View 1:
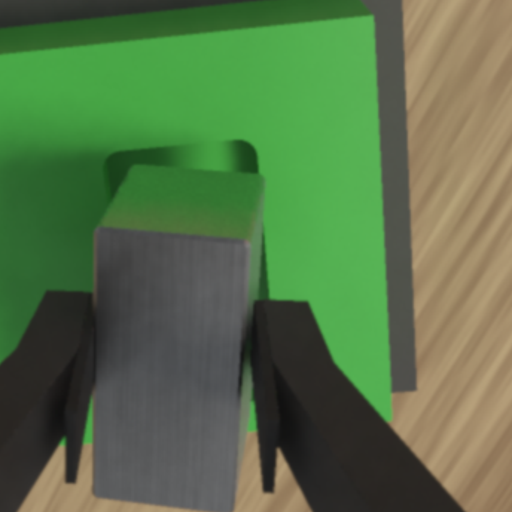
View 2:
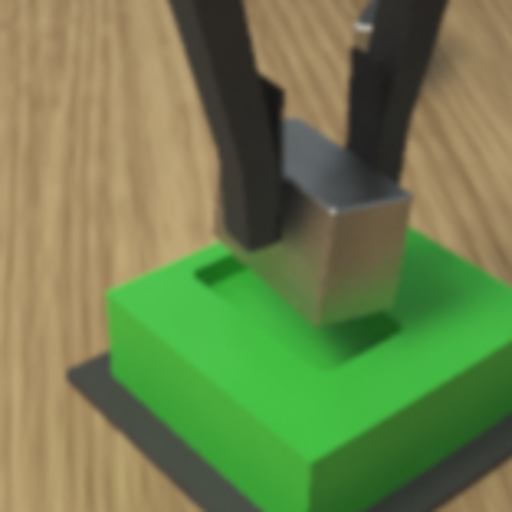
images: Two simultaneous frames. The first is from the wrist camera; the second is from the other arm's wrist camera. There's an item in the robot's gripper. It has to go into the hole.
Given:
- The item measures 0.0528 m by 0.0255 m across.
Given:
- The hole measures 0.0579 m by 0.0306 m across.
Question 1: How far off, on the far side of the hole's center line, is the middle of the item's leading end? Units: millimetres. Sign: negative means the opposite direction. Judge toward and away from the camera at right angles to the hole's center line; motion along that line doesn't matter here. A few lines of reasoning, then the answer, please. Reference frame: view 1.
View 1: leading end at (192, 295), hole at (192, 280)
View 2: leading end at (299, 270), hole at (295, 300)
Let g be the gap along the axis, d the offset away from view 1's camera, and s the offset to the right in view 1
s ≈ 0.0 mm
In view 1 it looks 2.9 mm out along the axis: 0.39 g + 0.92 d = 2.9
In view 2 it looks 7.9 mm out along the axis: 0.8 g + 0.48 d - 0.35 s = 7.9
Solving: g = 10.7 mm, d = -1.4 mm
Answer: -1.4
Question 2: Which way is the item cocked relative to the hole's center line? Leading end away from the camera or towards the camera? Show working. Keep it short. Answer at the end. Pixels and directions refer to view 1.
Leading end at (192, 295)
30 mm back along its center line: (168, 369)
If it were straight, that would be at (191, 366)
The difference has a component of 4.4 px away from the camera
At about 5.24 px/mm, that's 4.4 / 5.24 = 0.8 mm
Its tail end leans asin(0.8 / 30) = 2° that way, so its leading end points towards the camera
Answer: towards
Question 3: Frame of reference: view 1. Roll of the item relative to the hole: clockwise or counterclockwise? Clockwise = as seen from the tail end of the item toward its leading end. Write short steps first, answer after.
Across its leading end, its midline runs from (131, 289) to (254, 301)
Matched to the hole, that would run from (131, 297) to (254, 293)
So it's rolled about 8° clockwise
Answer: clockwise
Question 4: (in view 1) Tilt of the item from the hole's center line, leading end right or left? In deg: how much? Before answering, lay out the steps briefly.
Leading end at (192, 295)
30 mm back along its center line: (168, 369)
If it were straight, that would be at (191, 366)
The difference has a component of 22.8 px left
At about 5.87 px/mm, that's 22.8 / 5.87 = 3.9 mm
Its tail end leans asin(3.9 / 30) = 7° that way, so its leading end points right
Answer: right, 7°
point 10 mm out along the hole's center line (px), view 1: (192, 300)
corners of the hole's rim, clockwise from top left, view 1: (100, 152), (256, 137), (278, 399), (134, 410)
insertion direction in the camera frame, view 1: [0.05, -0.34, 0.94]
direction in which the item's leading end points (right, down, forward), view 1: [0.18, -0.36, 0.92]
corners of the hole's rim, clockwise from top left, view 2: (188, 272), (270, 235), (408, 328), (324, 375)
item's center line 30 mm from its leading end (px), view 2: (312, 170)
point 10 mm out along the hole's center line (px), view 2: (296, 270)
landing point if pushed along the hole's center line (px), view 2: (297, 302)
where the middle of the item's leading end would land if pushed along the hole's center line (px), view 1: (192, 274)
